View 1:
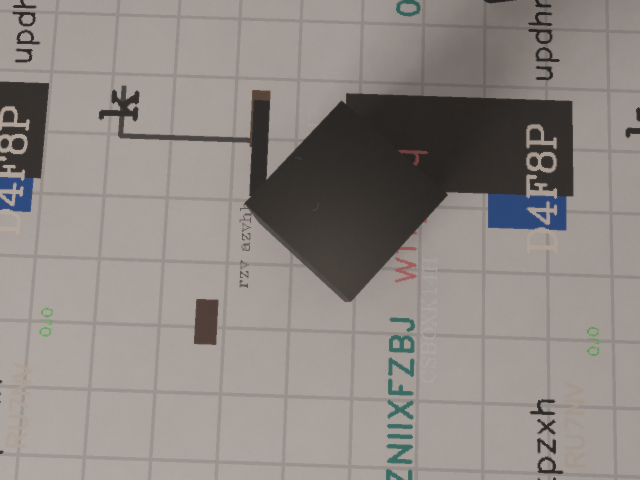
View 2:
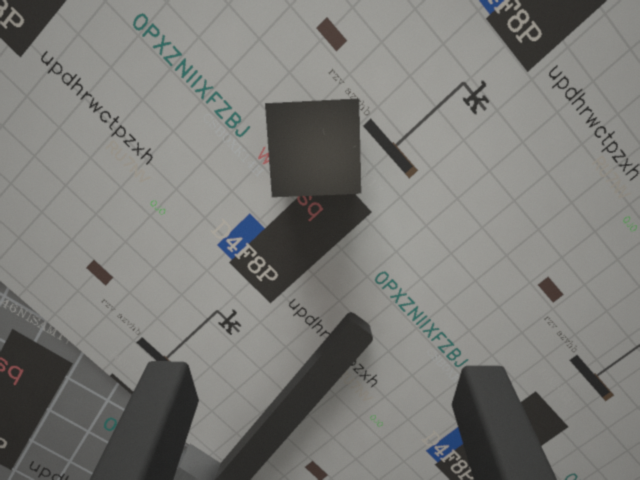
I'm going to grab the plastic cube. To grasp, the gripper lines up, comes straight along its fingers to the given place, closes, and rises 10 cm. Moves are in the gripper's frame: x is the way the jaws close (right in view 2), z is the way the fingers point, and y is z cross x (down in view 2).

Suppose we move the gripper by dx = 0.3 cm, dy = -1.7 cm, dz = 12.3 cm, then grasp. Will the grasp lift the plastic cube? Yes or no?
Yes

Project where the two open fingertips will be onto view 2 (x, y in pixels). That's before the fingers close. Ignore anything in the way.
(262, 168) and (403, 169)

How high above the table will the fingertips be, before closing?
1.8 cm
